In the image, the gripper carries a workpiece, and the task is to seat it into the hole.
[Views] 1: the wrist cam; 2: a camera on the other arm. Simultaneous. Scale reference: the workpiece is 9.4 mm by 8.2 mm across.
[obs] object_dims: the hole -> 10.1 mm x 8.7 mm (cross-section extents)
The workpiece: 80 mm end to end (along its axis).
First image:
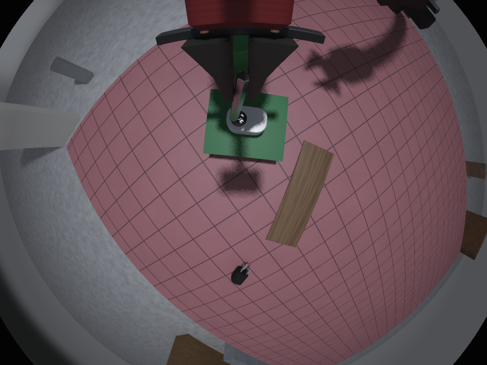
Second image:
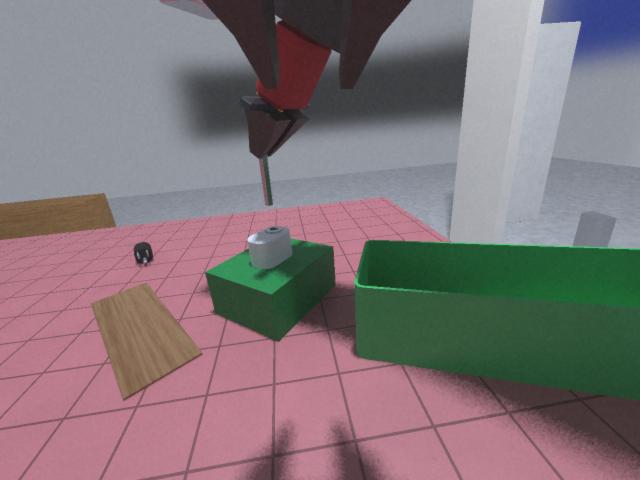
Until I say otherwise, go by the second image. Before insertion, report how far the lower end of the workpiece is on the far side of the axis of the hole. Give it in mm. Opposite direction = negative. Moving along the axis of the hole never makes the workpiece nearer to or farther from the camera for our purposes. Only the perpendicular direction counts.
6.4
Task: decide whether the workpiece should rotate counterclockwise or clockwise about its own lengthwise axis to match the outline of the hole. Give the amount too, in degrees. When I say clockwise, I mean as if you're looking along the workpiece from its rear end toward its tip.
Unclear from this view: probably between 23° clockwise and 6° counterclockwise. A closer look or another angle would help.
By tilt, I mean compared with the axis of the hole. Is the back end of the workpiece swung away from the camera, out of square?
No
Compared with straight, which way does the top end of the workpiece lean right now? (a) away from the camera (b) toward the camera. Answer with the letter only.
b
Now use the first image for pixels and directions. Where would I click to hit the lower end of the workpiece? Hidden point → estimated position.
(233, 117)
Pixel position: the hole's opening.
(238, 118)
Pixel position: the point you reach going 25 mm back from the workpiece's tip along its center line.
(235, 108)
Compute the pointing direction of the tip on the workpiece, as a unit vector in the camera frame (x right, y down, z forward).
[-0.13, -0.04, 0.99]
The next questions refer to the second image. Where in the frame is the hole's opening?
(273, 228)
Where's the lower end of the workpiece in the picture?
(269, 204)
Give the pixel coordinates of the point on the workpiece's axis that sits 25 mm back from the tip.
(266, 182)
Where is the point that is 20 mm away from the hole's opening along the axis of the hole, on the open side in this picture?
(271, 211)
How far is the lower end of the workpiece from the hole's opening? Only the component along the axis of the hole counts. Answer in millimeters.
26.0 mm
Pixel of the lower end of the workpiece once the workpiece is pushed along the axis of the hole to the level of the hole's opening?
(272, 226)
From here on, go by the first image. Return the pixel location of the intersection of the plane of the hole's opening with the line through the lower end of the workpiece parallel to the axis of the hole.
(234, 122)
